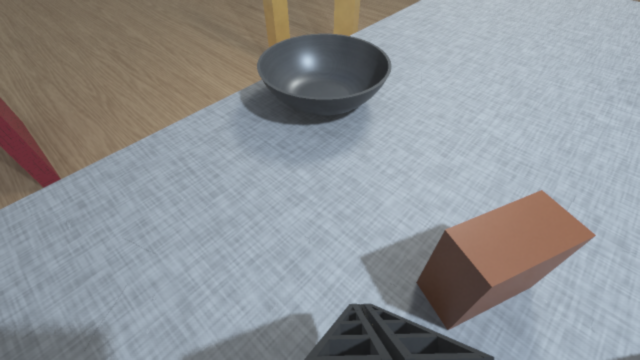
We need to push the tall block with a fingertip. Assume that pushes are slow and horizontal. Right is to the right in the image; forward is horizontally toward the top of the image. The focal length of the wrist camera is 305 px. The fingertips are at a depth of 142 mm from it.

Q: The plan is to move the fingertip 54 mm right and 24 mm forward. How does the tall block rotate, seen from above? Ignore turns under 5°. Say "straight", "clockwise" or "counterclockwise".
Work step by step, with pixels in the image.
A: The push goes from (360, 316) to (462, 269).
In the image, it goes mostly right.
The center of mass is at (493, 262). Projected to the push's height, it's at (503, 250).
The push's line passes through the center of mass.
Pushing right, through the center of mass, slides it with almost no turn.
Answer: straight

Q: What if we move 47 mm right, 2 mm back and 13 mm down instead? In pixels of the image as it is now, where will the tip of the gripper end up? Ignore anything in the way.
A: (453, 330)

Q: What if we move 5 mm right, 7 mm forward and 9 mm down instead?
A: (367, 308)
